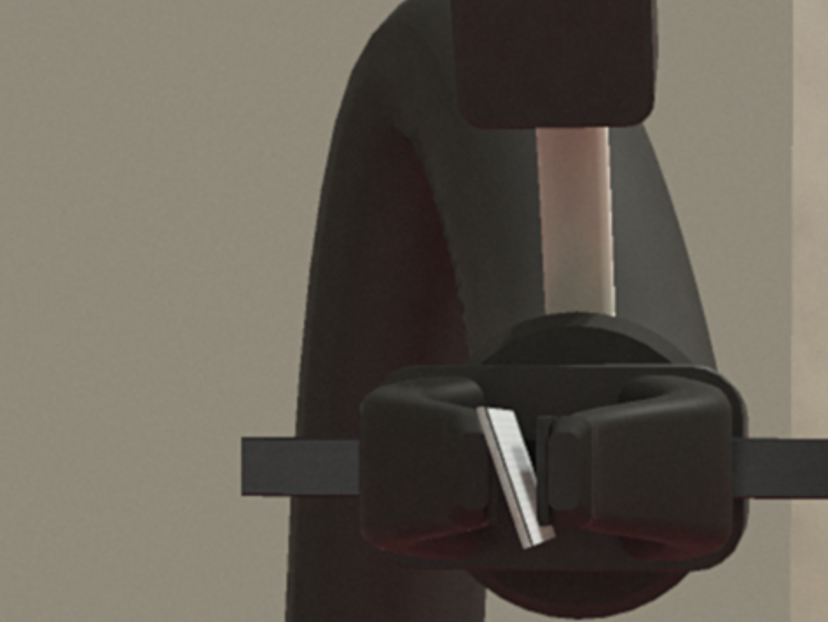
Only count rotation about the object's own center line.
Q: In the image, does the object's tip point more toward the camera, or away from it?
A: toward
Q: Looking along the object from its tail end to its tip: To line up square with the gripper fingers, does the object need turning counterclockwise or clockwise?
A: counterclockwise
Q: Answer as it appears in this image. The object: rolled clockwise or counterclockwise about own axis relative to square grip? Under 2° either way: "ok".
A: counterclockwise
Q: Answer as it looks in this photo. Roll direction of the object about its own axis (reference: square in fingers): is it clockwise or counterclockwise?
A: counterclockwise
